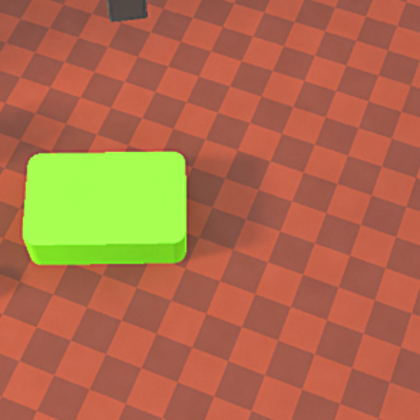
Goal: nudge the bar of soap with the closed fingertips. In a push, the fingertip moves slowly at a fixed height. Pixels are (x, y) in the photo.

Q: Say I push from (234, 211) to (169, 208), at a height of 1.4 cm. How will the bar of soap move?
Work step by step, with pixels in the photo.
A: In the photo, it goes mostly left.
The center of mass is at (107, 208).
The push's line passes through the center of mass.
Pushing left, through the center of mass, slides it with almost no turn.
Answer: It slides along with almost no turn.
